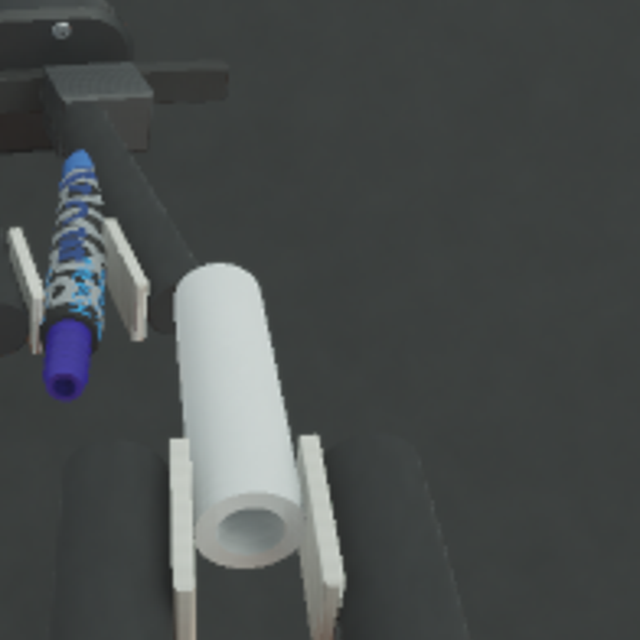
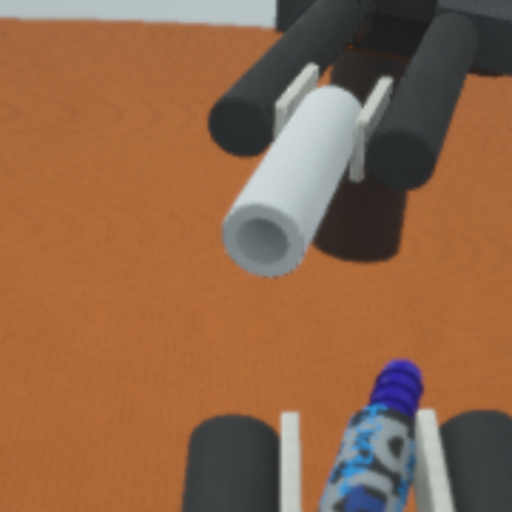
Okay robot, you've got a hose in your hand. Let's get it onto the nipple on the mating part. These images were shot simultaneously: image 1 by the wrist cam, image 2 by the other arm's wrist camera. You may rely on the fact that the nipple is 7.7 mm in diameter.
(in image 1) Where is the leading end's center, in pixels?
(217, 298)

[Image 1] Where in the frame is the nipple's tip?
(64, 387)

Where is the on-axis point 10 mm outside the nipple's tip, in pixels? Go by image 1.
(60, 428)

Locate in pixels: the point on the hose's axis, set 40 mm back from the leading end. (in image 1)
(244, 487)

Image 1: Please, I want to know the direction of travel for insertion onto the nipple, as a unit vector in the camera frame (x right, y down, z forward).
[-0.04, -0.54, 0.84]

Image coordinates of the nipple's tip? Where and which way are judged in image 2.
(402, 374)

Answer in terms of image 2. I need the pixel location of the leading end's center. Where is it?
(262, 241)

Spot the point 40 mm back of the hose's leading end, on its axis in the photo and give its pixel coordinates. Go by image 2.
(323, 132)

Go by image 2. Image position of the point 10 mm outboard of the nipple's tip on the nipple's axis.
(413, 336)

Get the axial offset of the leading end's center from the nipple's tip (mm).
1.1 mm

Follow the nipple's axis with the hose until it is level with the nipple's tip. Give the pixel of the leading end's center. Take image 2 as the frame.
(259, 245)

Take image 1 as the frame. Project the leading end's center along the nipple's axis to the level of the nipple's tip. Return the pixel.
(216, 294)

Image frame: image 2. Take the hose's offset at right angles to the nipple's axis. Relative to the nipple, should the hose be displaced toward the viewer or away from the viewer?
Away from the viewer

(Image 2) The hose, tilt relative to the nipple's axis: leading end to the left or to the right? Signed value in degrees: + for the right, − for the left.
1

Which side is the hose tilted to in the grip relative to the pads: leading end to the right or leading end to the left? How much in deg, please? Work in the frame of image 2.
Right, 2 degrees
